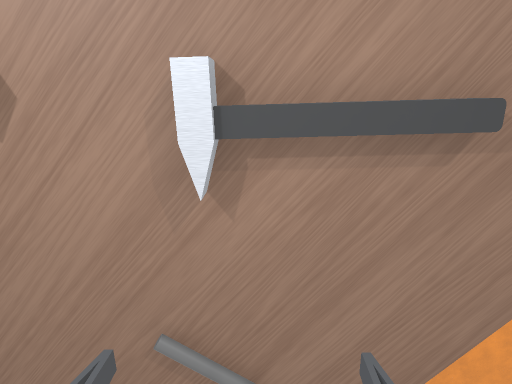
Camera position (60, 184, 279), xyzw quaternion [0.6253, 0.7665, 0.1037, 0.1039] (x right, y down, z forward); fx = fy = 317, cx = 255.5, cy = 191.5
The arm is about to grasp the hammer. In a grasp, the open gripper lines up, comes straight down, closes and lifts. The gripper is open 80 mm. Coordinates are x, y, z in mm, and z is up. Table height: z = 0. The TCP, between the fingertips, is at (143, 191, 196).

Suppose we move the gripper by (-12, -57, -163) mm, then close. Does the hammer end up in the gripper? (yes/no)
no
